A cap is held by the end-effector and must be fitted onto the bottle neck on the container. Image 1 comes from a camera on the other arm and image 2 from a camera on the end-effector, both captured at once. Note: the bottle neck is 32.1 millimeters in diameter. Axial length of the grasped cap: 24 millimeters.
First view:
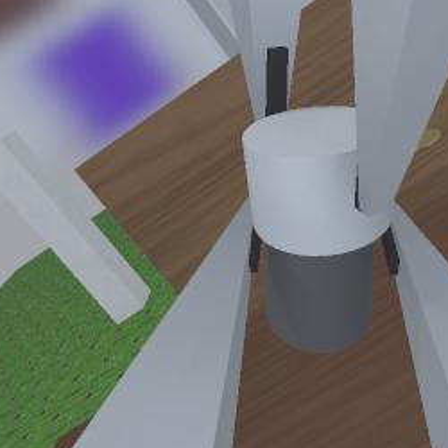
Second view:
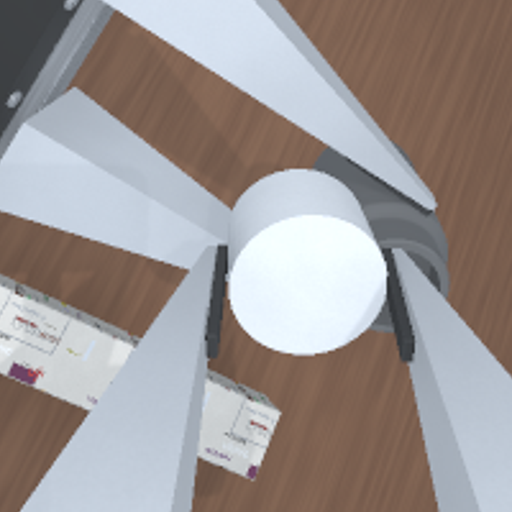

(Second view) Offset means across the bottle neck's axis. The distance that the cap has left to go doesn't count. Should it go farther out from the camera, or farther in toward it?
Farther out from the camera, 25.4 mm.

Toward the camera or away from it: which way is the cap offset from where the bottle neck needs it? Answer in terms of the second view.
Toward

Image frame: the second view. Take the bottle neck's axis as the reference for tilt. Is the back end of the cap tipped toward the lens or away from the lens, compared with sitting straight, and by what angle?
Toward the lens, 3°

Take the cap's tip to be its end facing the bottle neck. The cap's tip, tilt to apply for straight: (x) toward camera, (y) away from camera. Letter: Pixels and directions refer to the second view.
x

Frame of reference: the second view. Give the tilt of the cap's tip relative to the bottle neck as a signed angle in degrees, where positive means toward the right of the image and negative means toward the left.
-5°

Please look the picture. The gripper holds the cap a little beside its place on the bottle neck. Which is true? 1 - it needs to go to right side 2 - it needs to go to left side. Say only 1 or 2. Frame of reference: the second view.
1

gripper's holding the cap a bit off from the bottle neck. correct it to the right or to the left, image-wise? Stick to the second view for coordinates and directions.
to the right
